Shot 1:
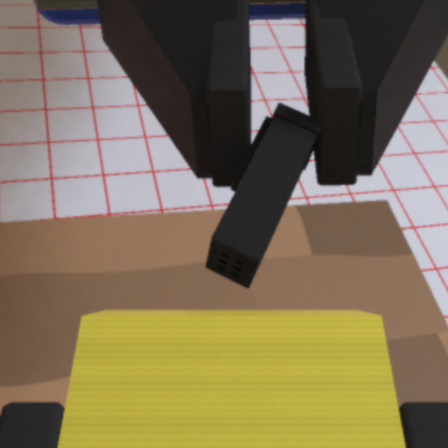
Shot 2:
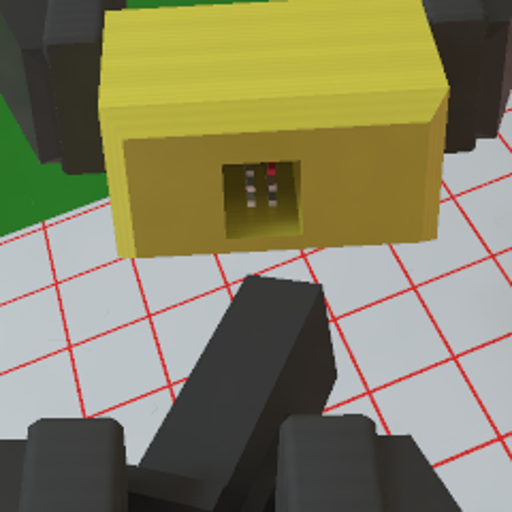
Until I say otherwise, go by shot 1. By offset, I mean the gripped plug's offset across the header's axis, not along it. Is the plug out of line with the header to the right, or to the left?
left
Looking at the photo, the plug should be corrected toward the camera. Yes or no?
Yes
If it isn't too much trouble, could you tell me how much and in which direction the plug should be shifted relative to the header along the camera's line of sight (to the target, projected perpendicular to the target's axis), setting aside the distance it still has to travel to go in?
0.6 mm toward the camera
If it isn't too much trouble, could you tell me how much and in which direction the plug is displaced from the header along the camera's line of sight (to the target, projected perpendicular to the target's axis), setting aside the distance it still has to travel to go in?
0.6 mm away from the camera
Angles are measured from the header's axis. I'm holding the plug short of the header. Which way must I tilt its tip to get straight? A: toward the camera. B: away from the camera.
A
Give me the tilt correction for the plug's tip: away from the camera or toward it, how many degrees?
Toward the camera, 11°
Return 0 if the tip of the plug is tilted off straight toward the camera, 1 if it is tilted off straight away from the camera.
1
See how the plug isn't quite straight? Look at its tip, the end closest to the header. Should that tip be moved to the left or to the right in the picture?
Right
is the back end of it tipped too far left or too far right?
right
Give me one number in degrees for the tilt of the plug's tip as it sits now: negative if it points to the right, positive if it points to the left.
+25°
